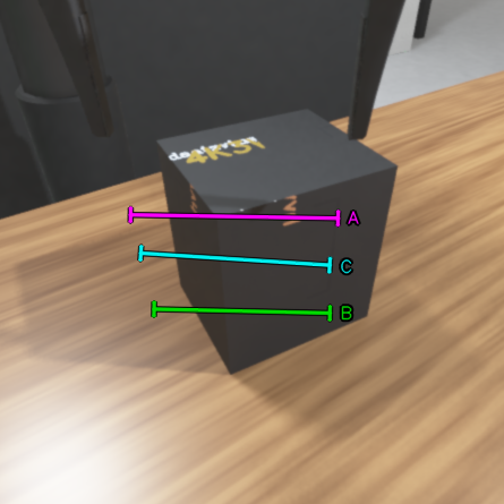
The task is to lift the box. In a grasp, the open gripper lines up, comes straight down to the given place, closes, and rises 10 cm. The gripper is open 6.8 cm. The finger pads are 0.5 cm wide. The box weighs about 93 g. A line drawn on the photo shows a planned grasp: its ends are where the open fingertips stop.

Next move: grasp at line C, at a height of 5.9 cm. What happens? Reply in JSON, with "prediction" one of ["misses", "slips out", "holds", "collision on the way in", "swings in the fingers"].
{"prediction": "slips out"}
